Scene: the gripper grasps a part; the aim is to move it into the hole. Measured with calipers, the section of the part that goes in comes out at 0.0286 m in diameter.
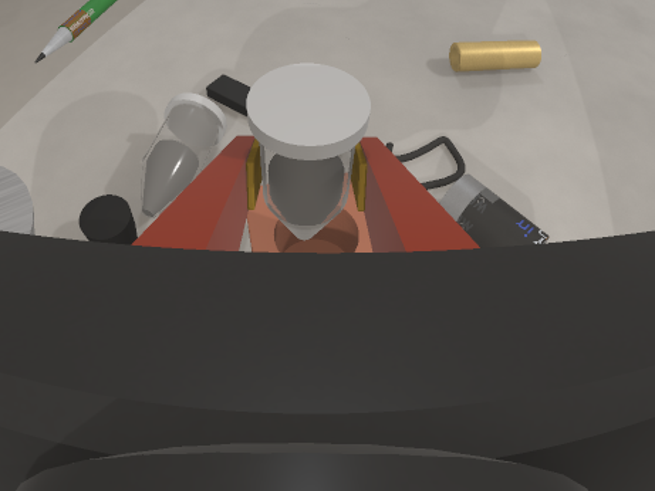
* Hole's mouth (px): (316, 233)
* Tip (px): (304, 232)
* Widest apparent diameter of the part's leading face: 19 px
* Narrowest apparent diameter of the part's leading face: 16 px
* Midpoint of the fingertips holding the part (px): (306, 155)
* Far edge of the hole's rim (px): (317, 200)
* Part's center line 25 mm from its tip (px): (305, 191)
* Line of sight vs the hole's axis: 33°
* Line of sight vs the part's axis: 33°
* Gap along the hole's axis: 1.9 mm
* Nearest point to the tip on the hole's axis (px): (316, 231)
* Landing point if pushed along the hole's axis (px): (304, 234)
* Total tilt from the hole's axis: 1°
